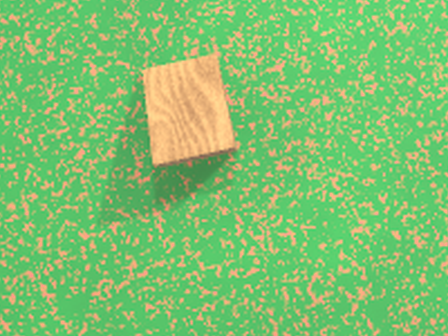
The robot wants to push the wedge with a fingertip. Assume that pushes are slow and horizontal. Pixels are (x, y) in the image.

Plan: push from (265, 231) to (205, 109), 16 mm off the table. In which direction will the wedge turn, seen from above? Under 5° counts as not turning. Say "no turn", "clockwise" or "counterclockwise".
counterclockwise
